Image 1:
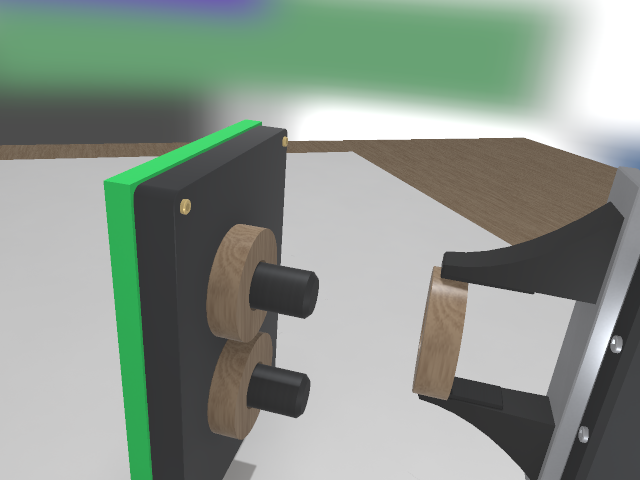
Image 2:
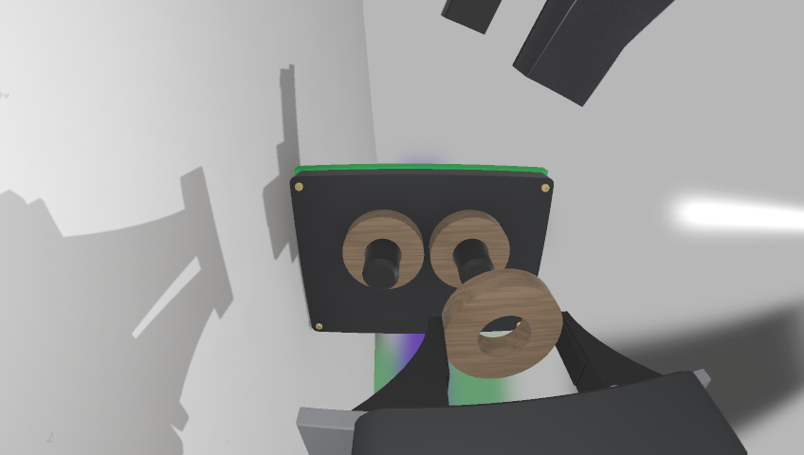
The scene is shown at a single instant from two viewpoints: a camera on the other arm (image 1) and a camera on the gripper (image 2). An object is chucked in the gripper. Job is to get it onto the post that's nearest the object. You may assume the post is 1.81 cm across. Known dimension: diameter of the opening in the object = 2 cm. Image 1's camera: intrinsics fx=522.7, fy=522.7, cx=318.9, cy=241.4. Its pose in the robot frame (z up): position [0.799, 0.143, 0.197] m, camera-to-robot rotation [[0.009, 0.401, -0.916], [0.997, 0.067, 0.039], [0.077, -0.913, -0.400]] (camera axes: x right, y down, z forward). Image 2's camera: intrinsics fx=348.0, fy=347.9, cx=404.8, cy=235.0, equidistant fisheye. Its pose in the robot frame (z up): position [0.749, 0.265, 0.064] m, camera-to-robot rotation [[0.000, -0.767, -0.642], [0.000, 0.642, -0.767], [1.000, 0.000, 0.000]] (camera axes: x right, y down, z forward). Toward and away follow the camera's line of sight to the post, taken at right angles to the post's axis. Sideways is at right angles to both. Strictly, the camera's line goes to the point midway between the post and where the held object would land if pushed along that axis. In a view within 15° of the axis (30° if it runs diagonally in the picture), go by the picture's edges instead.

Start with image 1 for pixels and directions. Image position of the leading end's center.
(422, 328)

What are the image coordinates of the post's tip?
(314, 296)

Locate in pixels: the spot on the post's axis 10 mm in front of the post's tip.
(340, 301)

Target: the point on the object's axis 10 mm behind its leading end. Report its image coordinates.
(451, 333)

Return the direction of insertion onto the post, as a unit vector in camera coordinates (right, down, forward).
[-0.97, -0.17, 0.20]

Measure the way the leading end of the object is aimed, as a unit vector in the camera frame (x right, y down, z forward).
[-0.97, -0.17, 0.20]

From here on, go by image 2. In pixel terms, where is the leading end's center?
(498, 317)

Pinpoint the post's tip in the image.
(478, 276)

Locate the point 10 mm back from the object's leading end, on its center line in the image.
(503, 335)

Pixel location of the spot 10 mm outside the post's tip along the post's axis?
(482, 287)

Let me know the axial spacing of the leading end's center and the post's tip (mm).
41.2

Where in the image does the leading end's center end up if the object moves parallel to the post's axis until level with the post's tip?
(478, 264)

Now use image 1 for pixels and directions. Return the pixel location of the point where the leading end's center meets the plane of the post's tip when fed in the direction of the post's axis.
(309, 305)

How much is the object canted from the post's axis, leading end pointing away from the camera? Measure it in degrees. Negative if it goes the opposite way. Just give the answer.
0

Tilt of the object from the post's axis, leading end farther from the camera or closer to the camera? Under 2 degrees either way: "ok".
ok

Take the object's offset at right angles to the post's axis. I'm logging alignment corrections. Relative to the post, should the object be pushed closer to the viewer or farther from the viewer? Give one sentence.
It should be pushed farther from the viewer.

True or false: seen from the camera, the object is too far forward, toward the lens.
True

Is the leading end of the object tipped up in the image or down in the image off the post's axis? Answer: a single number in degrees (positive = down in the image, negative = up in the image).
0
